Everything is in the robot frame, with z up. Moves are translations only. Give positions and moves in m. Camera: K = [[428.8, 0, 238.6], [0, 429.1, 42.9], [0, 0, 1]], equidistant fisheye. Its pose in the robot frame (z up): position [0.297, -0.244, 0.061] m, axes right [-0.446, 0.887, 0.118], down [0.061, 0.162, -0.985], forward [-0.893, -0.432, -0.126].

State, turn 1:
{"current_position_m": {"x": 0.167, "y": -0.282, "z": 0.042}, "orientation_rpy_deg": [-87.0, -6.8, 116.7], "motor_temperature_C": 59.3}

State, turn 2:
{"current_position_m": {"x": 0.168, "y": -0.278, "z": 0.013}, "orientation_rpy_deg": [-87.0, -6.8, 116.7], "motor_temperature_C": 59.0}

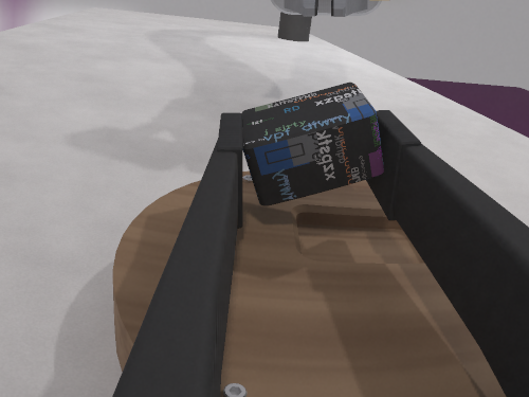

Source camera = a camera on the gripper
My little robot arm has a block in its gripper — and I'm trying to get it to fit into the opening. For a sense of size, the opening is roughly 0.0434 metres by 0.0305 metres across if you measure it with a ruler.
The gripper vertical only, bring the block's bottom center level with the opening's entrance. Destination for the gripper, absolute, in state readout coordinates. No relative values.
{"x": 0.168, "y": -0.278, "z": -0.004}
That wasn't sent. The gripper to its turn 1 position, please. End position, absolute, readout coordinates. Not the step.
{"x": 0.167, "y": -0.282, "z": 0.042}
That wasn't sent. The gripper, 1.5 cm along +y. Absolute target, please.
{"x": 0.168, "y": -0.263, "z": 0.013}
